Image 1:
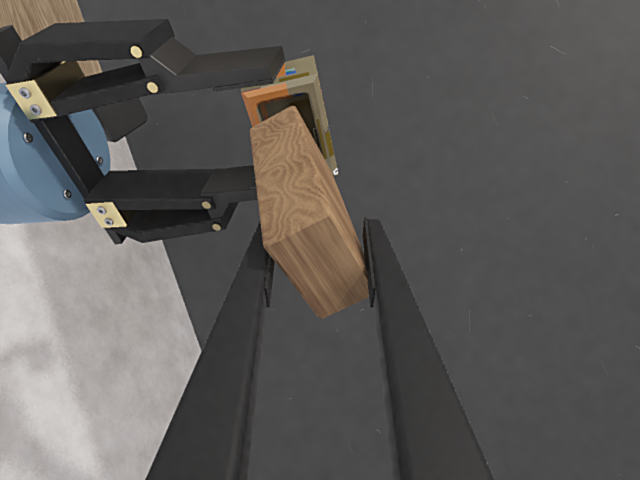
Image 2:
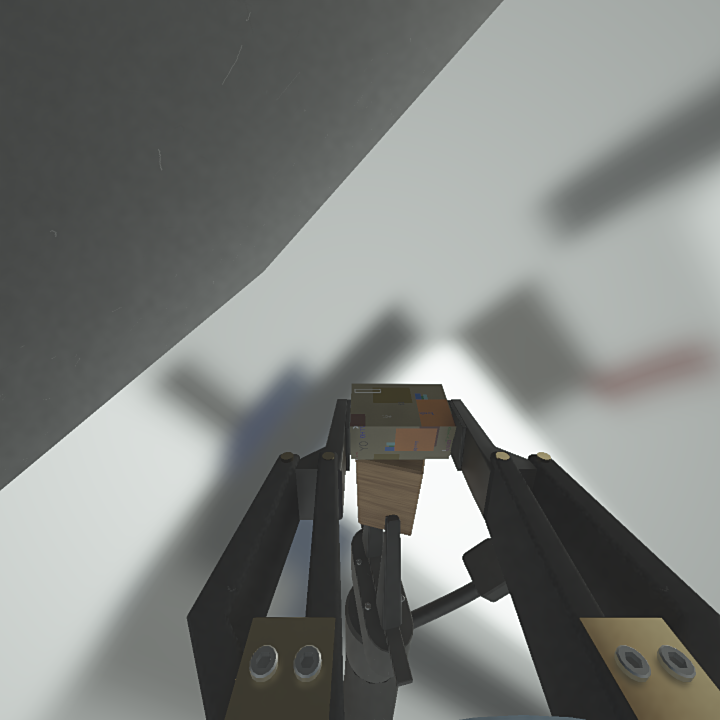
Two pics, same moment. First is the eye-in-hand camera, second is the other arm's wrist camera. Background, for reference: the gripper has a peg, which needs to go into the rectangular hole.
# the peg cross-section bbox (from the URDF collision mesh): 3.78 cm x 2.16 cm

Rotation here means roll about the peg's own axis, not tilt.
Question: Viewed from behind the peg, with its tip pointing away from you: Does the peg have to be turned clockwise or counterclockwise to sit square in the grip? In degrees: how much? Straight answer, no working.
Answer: clockwise, 26.0°
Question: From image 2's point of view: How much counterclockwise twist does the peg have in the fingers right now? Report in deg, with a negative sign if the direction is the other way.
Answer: -26.0
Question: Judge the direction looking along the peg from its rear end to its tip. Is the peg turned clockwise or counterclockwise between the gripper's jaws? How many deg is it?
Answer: counterclockwise, 26.0°
